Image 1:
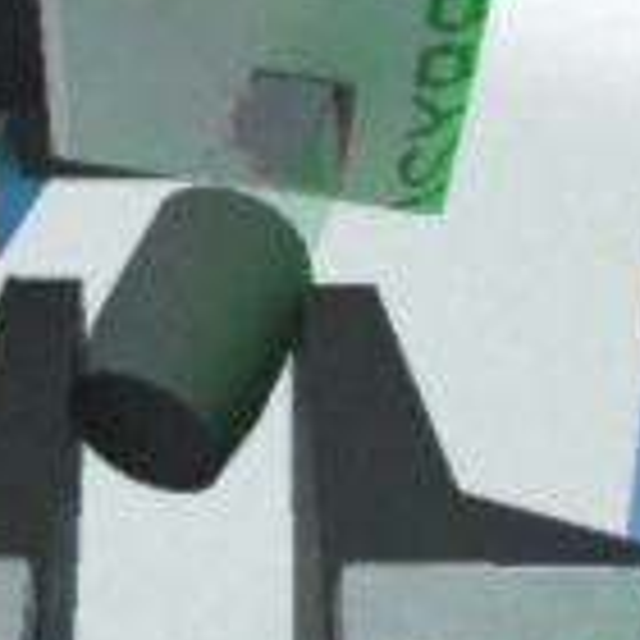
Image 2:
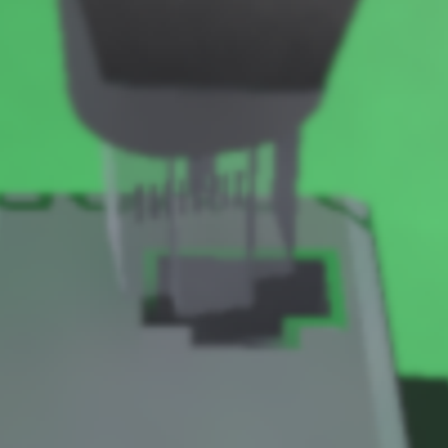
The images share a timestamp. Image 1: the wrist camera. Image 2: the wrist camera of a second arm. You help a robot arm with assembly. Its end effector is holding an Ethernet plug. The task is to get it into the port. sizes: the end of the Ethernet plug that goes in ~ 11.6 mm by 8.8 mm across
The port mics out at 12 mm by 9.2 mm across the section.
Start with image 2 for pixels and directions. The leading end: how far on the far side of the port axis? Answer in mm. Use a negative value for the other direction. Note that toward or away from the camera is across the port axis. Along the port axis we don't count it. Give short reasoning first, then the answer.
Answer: Image 2: leading end at (199, 253), port at (242, 287)
Image 1: leading end at (302, 130), port at (298, 133)
Let g be the gap along the axis, d the offset away from image 2's camera, and s the offset to the right in image 2
s ≈ -3.1 mm
In image 2 it looks 2.2 mm out along the axis: 0.79 g + 0.61 d + 0.01 s = 2.2
In image 1 it looks 0.3 mm across the axis (right is positive): 1.0 d + 0.02 s = 0.3
Solving: g = 2.5 mm, d = 0.4 mm
Answer: 0.4
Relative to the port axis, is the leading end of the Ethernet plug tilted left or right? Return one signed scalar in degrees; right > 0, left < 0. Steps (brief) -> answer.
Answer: Leading end at (199, 253)
10 mm back along its center line: (198, 146)
If it were straight, that would be at (202, 126)
The difference has a component of 3.3 px left
At about 15.71 px/mm, that's 3.3 / 15.71 = 0.2 mm
Its back end leans asin(0.2 / 10) = 1° that way, so its leading end points right
Answer: 1
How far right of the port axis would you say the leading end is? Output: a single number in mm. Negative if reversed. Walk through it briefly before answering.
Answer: Leading end at (199, 253), port at (242, 287)
Gap along the axis ≈ 2.5 mm
Pushed straight in, it lands at (198, 282)
Its miss has a component of 44.3 px left
Scale that way ≈ 14.35 px/mm
Offset = 44.3 / 14.35 = 3.1 mm
Answer: -3.1
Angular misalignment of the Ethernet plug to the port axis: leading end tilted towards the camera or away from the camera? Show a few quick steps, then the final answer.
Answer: If it were straight, the Ethernet plug would be seen about 54° from end-on
It's seen about 42° from end-on
Its back end leans 54 - 42 = 12° towards the camera, so its leading end points away from the camera
Answer: Away
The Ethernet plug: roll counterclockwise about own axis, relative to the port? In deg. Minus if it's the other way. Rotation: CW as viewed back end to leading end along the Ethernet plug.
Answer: 11
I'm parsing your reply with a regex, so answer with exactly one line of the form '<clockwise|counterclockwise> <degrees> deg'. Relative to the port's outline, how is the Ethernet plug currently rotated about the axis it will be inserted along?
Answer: counterclockwise 11 deg
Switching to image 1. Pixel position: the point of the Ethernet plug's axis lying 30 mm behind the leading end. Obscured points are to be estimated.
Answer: (162, 399)
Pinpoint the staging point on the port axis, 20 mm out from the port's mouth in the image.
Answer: (261, 315)
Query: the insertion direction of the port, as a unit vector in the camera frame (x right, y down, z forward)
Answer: [0.17, -0.79, 0.59]
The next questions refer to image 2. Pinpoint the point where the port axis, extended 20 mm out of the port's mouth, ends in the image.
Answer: (255, 24)
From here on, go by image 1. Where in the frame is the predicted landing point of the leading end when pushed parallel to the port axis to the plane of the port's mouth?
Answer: (306, 109)
